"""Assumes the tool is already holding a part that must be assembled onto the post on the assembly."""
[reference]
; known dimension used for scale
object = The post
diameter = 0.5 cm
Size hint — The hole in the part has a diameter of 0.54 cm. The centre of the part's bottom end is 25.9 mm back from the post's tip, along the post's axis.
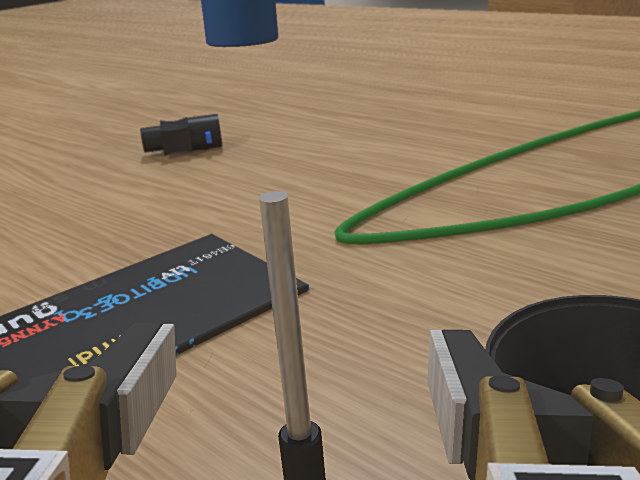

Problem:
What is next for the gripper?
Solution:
Shift the part 2 mm to the right and 4 mm nearer to the camera. Then slide it straight on.
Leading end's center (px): (242, 41)
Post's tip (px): (273, 196)
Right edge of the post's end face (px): (287, 195)
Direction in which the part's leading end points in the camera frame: [0.06, 0.91, 0.41]
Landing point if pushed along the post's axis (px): (260, 189)
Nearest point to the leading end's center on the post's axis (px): (256, 44)
